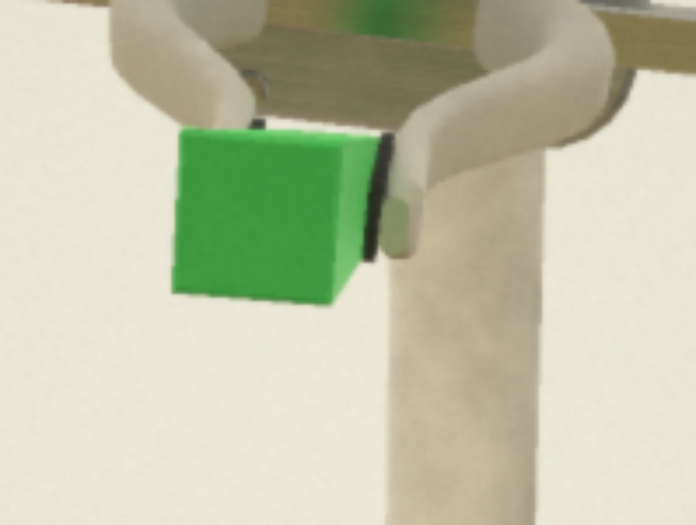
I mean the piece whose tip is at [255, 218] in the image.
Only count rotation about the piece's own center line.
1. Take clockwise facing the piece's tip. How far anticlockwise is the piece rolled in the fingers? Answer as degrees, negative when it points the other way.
2

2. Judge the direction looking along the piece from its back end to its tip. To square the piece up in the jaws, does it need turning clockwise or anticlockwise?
anticlockwise

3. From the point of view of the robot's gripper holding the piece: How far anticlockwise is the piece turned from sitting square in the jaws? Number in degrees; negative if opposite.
-2
